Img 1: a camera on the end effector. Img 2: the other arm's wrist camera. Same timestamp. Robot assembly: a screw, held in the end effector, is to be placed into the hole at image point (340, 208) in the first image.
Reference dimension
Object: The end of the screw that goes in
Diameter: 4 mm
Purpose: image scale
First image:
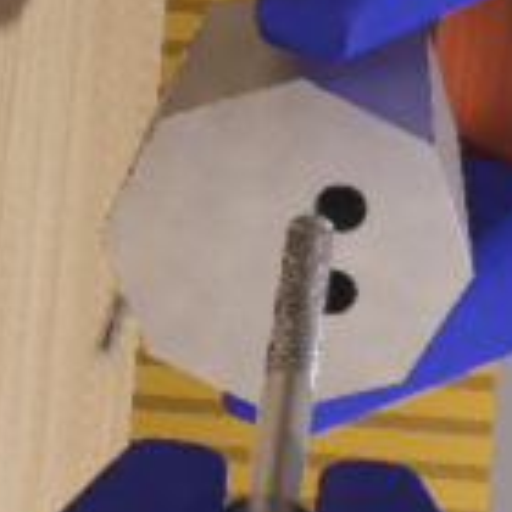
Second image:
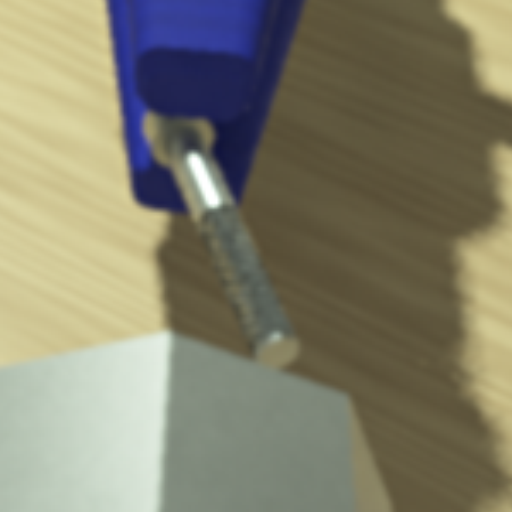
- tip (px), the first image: (310, 230)
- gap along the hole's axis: 12.4 mm

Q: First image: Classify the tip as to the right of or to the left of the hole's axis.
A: left
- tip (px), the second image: (278, 353)
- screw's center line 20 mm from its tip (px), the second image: (207, 197)

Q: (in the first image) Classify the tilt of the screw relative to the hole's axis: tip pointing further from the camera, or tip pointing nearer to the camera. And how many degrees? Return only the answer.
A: 18° nearer

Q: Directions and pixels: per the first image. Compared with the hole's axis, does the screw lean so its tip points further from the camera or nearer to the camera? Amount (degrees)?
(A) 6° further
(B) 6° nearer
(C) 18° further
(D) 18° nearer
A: D
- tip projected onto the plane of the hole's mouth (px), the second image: (280, 478)
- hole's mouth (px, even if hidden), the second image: (235, 456)
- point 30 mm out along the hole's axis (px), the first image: (325, 383)
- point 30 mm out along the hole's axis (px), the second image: (239, 187)

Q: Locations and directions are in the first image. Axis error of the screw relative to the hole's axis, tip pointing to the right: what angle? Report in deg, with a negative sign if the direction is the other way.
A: +1
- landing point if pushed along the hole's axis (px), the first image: (318, 170)

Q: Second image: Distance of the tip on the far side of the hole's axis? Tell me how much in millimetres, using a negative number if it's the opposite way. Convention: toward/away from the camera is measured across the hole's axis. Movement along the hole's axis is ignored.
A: +2.7

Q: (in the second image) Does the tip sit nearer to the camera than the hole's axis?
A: no
